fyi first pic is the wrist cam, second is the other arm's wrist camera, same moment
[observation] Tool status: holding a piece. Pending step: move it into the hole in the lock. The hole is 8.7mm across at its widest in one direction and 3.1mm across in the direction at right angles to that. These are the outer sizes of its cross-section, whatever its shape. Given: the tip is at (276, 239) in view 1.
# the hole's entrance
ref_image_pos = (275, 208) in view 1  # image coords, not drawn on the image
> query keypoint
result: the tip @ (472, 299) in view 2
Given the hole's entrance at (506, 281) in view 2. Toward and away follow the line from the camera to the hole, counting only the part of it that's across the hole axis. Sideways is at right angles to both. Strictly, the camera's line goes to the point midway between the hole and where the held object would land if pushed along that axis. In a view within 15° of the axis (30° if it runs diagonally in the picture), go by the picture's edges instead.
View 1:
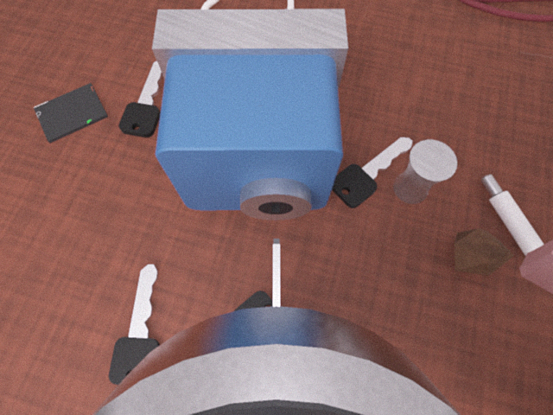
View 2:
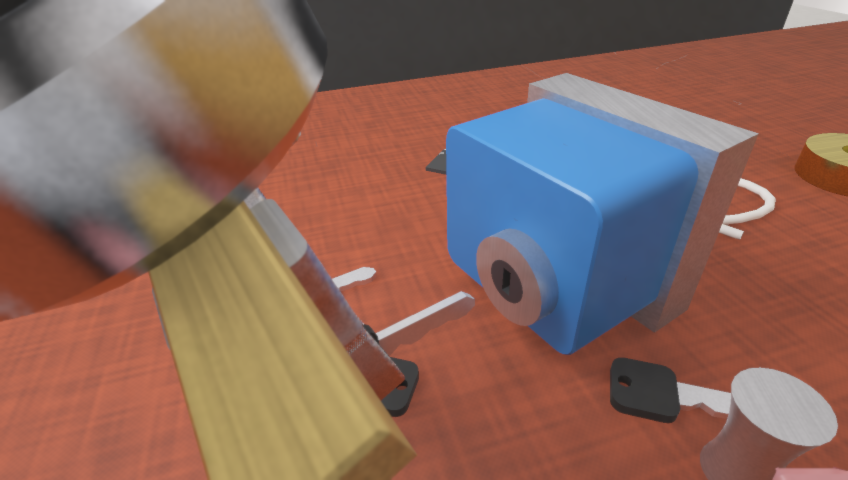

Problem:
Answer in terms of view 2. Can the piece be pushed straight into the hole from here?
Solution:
Yes. It's lined up and straight, so guide it straight in.
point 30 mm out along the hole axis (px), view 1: (275, 283)
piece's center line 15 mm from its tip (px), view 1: (276, 278)
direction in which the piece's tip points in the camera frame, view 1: [0.00, -0.93, 0.37]
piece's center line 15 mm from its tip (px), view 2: (428, 322)
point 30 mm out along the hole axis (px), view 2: (421, 324)
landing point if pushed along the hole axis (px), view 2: (506, 282)
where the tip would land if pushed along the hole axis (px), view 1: (276, 208)
